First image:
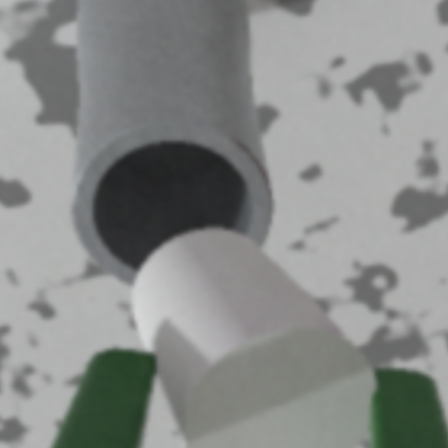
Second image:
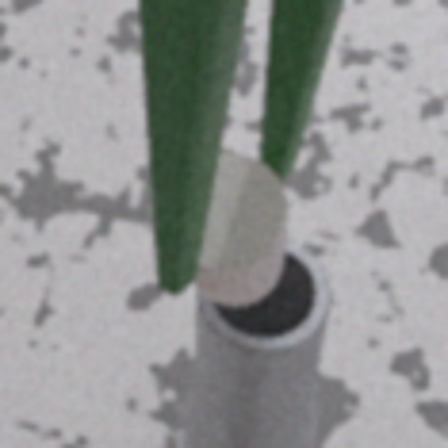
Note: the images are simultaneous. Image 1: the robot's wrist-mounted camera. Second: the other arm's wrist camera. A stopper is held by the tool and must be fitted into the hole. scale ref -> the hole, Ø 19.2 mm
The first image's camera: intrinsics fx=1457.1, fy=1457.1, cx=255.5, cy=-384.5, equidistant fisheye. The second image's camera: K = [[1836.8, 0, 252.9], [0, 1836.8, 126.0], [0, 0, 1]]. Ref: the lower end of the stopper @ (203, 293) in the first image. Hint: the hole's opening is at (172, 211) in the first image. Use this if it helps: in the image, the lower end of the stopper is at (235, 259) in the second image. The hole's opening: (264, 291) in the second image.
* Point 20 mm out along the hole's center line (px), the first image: (177, 296)
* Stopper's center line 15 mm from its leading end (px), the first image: (244, 356)
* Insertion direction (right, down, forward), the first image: [-0.08, -0.09, 0.99]
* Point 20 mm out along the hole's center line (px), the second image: (270, 234)
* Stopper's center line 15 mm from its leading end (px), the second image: (230, 233)
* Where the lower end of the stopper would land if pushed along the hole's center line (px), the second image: (232, 291)
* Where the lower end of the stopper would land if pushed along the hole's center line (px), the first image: (199, 244)
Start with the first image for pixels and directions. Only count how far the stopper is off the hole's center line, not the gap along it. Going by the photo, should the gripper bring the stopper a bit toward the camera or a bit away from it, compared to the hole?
A bit toward the camera, 5 mm.
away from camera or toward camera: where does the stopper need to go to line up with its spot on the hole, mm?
toward camera, 5 mm
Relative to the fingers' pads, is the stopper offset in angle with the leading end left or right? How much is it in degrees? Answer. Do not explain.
21° left
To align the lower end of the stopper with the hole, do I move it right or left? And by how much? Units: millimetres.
3 mm left
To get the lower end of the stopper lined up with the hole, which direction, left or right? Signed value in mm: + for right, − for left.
-3
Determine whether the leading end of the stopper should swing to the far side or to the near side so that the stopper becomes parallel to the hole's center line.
Near side
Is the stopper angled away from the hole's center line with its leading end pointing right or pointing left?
Left
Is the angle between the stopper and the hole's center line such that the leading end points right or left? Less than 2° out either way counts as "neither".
Left
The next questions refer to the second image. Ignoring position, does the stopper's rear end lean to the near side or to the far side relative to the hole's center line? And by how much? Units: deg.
14° to the near side
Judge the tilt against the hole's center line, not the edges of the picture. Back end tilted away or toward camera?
toward
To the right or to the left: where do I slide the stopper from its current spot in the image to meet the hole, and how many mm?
To the right, 6 mm
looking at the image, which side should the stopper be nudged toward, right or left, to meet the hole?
right
